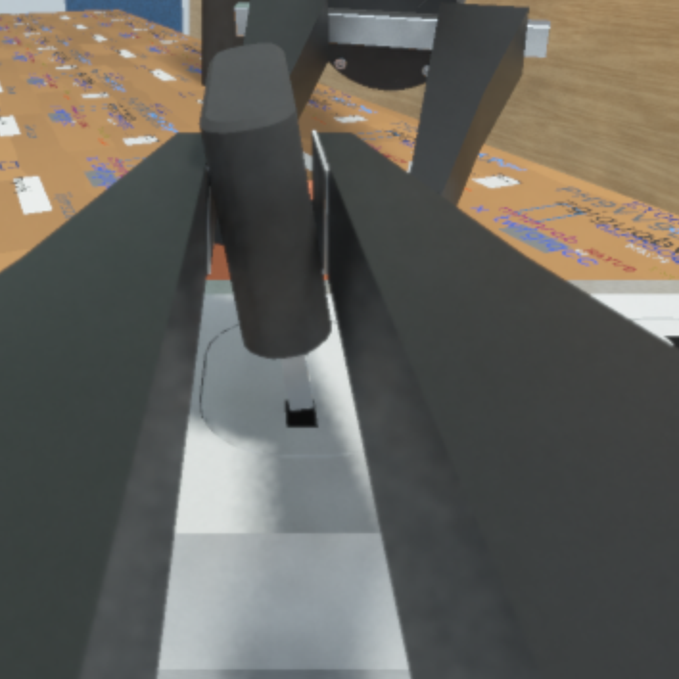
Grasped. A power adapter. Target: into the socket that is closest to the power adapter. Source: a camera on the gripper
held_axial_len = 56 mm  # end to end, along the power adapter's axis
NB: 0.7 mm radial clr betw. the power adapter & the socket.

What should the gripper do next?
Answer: Tilt the power adapter's rear end 9° to the right and 7° further from the camera, pivoting on its tip. Then guide it straight in.
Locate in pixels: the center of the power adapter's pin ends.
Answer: (296, 357)
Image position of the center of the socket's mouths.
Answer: (296, 376)
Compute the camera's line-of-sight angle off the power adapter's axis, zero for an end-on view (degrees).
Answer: 53°
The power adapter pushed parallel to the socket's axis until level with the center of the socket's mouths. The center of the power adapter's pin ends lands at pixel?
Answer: (296, 376)
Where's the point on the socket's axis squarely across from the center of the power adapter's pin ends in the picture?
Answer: (297, 357)
